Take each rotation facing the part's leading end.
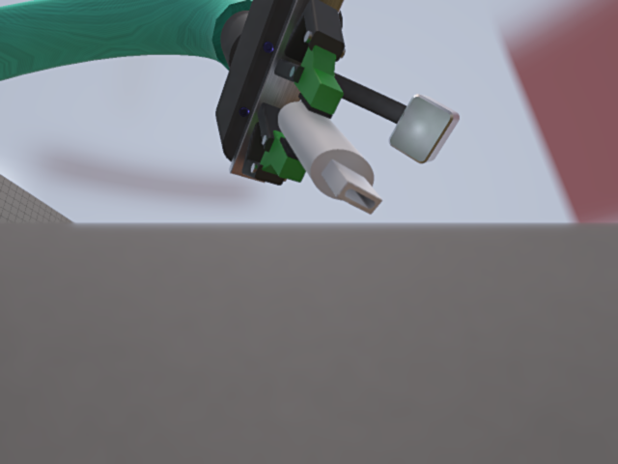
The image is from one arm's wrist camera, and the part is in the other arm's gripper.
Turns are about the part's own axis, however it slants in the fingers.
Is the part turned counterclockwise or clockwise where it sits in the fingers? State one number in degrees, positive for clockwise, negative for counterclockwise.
11

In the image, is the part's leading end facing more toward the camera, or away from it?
Toward

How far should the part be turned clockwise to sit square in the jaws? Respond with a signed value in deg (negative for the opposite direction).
-11
